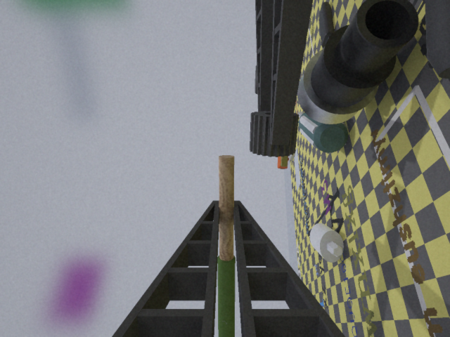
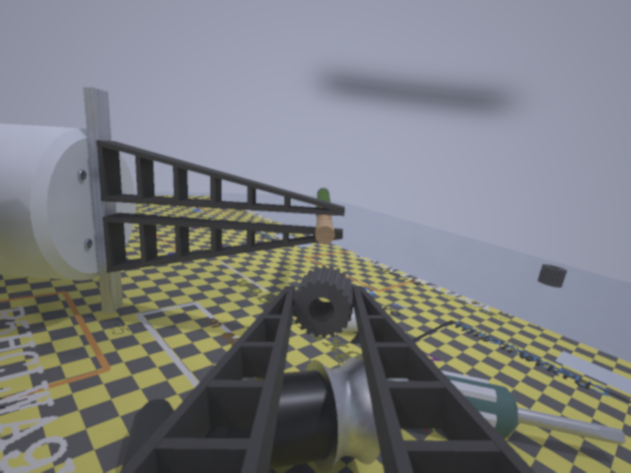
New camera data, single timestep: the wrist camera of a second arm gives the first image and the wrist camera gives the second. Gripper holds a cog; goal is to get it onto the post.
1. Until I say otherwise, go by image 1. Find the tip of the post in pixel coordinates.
[226, 156]
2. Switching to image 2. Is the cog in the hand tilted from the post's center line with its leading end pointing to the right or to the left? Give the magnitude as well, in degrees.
7 degrees right
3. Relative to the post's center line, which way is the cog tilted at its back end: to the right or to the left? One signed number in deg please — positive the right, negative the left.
-7
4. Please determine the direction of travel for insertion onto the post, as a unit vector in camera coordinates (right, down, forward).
[0.02, -0.23, 0.97]
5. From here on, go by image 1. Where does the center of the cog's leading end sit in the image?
[272, 150]
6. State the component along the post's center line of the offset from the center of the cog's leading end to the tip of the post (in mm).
3
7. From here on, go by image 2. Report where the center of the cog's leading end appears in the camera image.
[326, 291]
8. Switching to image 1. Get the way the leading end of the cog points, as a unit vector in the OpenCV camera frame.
[0.00, 0.94, 0.33]
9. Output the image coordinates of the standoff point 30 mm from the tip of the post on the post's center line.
[226, 96]
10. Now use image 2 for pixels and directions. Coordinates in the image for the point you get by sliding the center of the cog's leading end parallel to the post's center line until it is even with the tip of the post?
[326, 288]
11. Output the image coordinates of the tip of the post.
[325, 235]
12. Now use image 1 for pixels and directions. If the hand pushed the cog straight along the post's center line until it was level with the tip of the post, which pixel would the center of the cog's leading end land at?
[271, 155]
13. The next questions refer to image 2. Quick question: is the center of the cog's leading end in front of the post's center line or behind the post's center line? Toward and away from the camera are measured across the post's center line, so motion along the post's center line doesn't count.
Behind
